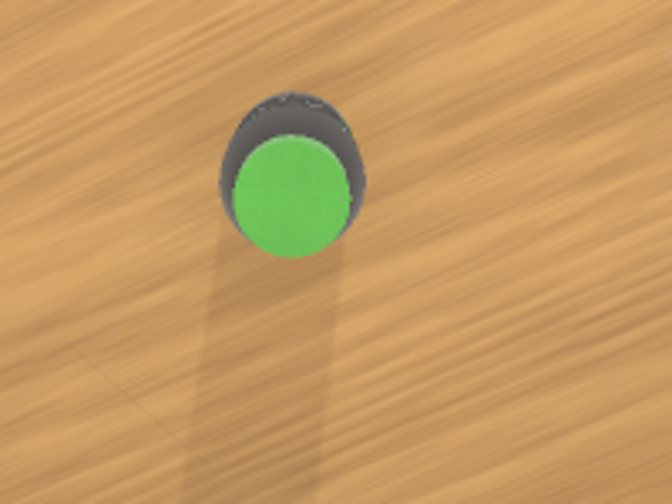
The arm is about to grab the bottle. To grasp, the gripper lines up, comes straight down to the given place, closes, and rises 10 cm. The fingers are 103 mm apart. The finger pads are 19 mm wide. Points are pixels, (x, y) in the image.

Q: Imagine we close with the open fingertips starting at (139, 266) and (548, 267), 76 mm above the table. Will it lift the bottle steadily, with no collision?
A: No.
